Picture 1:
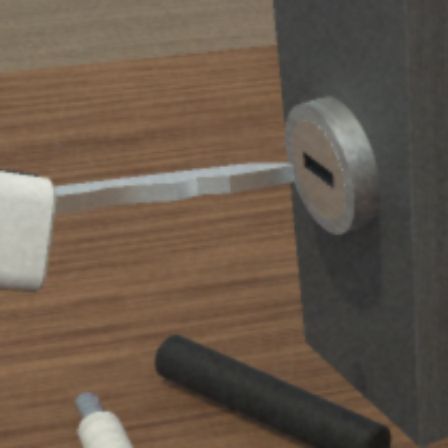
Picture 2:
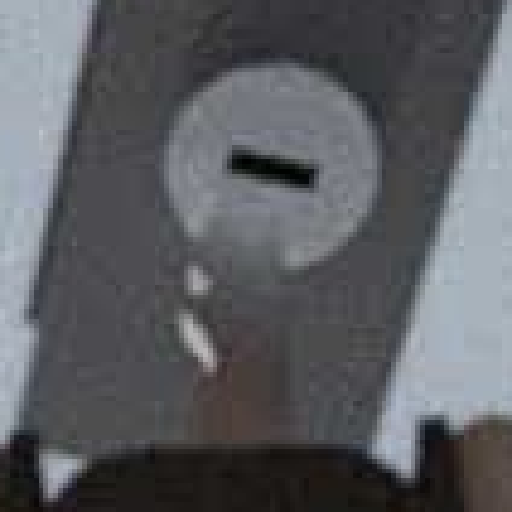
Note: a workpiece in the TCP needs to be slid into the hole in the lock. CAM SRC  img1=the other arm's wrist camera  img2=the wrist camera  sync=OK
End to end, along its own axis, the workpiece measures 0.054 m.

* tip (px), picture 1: (289, 172)
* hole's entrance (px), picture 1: (318, 170)
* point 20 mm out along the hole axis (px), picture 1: (176, 216)
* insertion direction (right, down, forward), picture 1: [0.80, -0.36, 0.48]
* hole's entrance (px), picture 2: (272, 169)
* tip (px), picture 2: (234, 213)
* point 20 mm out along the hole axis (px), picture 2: (295, 239)
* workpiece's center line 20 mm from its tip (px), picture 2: (233, 345)
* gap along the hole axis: 5.7 mm
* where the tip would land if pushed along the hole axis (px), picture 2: (230, 194)
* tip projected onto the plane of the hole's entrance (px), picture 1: (328, 159)

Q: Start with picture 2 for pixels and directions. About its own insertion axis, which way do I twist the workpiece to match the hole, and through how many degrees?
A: Clockwise, through 16 degrees.

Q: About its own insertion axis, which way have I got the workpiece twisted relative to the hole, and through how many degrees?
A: Counterclockwise, through 16 degrees.

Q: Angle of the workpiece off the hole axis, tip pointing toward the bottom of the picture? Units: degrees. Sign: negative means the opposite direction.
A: -10

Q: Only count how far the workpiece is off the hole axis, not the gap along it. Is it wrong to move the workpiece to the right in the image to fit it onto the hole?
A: No

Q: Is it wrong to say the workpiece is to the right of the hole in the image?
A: Yes

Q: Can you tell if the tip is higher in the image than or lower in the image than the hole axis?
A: lower

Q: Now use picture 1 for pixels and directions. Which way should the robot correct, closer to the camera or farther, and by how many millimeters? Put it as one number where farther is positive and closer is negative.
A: +3.9 mm

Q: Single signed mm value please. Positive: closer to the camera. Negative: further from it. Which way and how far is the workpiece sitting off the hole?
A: 3.9
